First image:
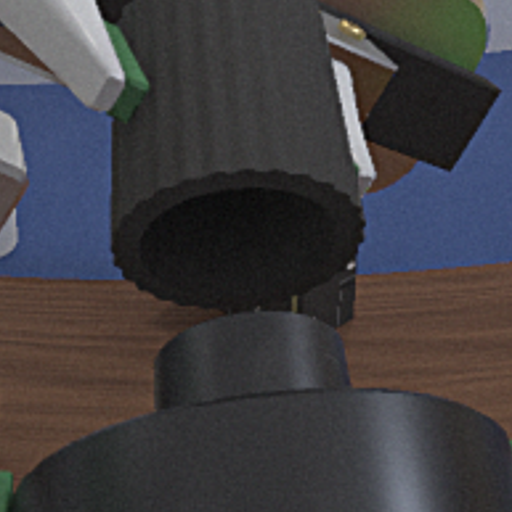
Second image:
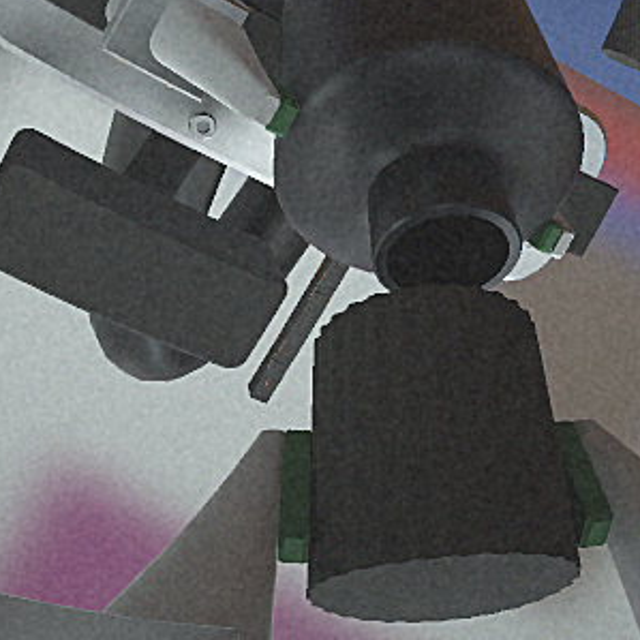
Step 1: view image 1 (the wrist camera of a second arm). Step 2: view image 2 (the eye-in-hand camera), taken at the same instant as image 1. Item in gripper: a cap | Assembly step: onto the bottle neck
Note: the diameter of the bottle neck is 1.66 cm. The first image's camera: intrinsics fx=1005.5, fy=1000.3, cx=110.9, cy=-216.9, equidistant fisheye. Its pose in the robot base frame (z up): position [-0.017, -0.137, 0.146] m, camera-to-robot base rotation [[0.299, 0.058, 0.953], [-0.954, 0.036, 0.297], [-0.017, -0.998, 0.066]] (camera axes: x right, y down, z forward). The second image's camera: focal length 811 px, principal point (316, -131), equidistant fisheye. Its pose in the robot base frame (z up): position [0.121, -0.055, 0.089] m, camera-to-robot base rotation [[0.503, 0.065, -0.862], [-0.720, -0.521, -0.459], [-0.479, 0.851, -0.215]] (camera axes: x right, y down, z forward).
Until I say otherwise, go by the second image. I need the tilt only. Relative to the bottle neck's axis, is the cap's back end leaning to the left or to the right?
left
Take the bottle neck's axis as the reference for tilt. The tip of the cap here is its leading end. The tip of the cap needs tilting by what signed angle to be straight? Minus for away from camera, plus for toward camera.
-4°
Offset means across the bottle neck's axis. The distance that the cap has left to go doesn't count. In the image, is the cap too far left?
Yes
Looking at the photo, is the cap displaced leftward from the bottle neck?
Yes
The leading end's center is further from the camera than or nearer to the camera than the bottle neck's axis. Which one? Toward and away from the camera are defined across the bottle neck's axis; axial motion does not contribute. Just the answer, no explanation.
further
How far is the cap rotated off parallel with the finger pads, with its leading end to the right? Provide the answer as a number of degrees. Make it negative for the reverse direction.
0
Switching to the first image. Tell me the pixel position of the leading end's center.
(238, 246)
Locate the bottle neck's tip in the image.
(248, 360)
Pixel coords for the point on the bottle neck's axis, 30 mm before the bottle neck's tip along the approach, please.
(221, 129)
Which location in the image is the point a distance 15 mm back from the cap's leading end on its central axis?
(227, 124)
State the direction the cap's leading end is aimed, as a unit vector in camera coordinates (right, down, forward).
[-0.01, 0.49, -0.87]
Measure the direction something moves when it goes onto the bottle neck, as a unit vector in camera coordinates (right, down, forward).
[0.00, 0.42, -0.91]
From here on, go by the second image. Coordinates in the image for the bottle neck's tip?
(448, 258)
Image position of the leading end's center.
(425, 347)
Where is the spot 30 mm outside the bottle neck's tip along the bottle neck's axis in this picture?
(492, 498)
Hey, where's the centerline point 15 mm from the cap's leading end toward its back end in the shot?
(435, 473)
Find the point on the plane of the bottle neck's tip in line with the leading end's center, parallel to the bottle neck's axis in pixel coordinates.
(416, 284)
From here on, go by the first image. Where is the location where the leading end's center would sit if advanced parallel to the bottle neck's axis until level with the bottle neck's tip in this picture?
(248, 328)
